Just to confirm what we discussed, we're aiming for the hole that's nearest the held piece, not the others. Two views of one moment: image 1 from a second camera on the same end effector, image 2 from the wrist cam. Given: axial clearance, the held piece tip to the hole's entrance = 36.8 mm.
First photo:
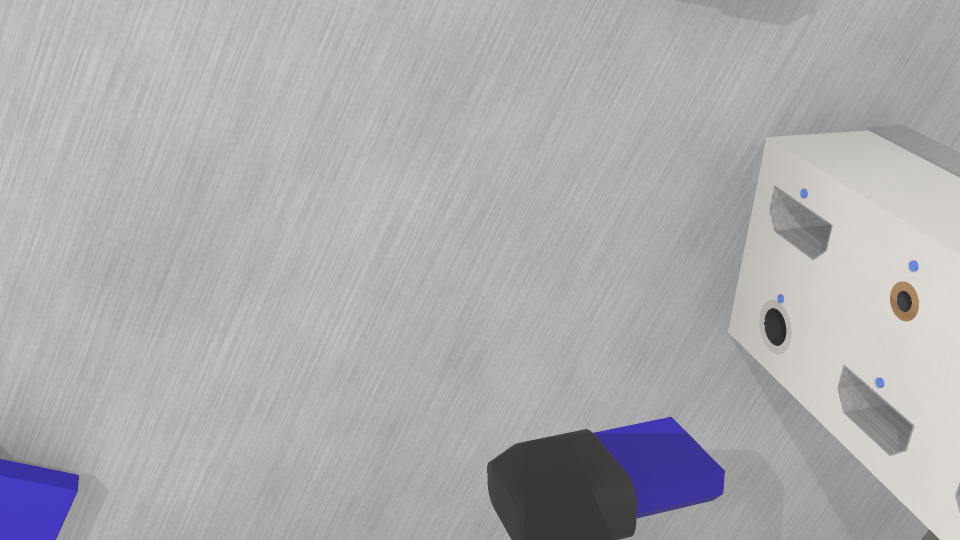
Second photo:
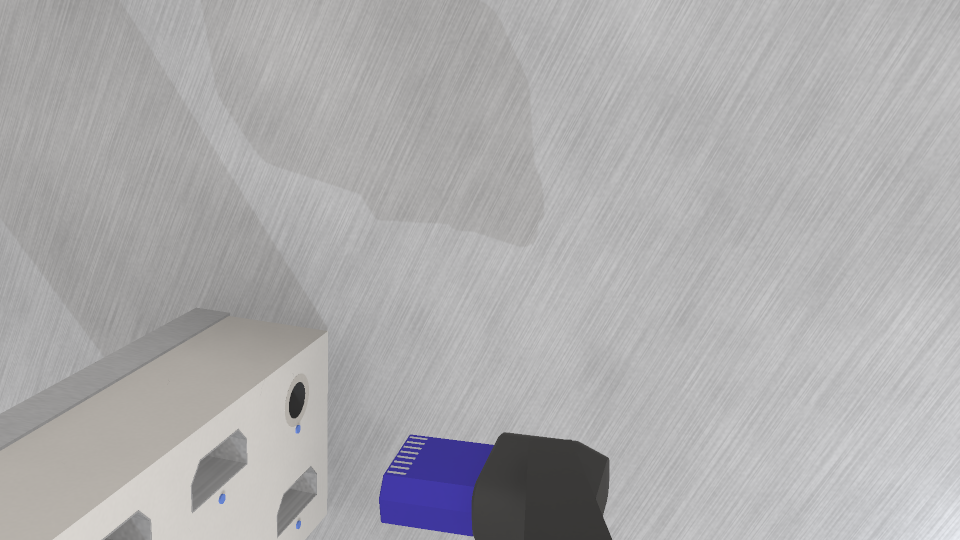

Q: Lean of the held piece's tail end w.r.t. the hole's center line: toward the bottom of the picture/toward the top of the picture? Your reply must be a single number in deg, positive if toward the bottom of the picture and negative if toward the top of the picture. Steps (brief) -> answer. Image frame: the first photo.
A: Tip at [696, 461]
30 mm back along its center line: [546, 494]
If it were straight, that would be at [546, 486]
The difference has a component of 7.7 px toward the bottom of the picture
At about 5.77 px/mm, that's 7.7 / 5.77 = 1.3 mm
Its tail end leans asin(1.3 / 30) = 2° that way, so its tip points toward the top of the picture
Final answer: 2

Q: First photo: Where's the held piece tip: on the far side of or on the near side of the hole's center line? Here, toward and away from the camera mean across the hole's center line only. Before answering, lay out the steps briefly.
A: The first photo: tip at [696, 461], hole at [871, 413]
The second photo: tip at [398, 472], hole at [220, 465]
Let g be the gap along the axis, d the offset away from the first photo's camera, and s the offset downward in the first photo
s ≈ 3.3 mm
In the first photo it looks 31.8 mm out along the axis: 0.79 g + 0.61 d - 0.01 s = 31.8
In the second photo it looks -5.0 mm across the axis (down is positive): -0.96 d - 0.29 s = -5.0
Solving: g = 37.0 mm, d = 4.2 mm
Final answer: far side

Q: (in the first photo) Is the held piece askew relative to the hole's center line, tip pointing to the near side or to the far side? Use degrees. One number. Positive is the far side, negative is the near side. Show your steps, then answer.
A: If it were straight, the held piece would be seen about 62° from end-on
It's seen about 64° from end-on
Its tail end leans 64 - 62 = 2° to the far side, so its tip points to the near side
Final answer: -2

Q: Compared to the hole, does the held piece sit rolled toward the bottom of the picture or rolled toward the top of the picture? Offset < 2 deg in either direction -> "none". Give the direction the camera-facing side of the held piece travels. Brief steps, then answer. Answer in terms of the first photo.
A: Across its tip, its midline runs from [695, 479] to [697, 441]
Matched to the hole, that would run from [694, 478] to [699, 443]
So it's rolled about 7° toward the top of the picture
Final answer: up

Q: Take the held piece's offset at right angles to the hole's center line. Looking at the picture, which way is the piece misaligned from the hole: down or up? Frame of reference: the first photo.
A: Down

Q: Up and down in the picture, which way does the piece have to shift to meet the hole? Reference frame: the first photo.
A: Up

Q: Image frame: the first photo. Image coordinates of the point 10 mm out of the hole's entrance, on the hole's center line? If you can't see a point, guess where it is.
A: [828, 421]

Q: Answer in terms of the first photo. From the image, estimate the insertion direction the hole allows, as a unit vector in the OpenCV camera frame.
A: [0.95, -0.10, 0.29]

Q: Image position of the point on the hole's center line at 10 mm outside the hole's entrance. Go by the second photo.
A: [266, 474]

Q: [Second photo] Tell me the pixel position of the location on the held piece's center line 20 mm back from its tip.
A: [501, 486]

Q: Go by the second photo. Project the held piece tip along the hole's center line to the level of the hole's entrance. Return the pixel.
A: [222, 439]

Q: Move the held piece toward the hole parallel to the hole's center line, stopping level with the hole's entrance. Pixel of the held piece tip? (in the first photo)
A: [862, 432]

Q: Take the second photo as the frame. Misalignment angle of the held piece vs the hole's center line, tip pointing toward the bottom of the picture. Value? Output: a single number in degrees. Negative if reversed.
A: 3

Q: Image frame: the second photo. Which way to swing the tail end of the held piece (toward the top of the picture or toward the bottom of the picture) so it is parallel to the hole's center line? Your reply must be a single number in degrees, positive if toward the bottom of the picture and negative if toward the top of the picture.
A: 3

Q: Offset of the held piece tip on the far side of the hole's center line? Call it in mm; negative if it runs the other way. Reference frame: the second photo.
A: -1.8

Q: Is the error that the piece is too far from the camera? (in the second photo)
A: No
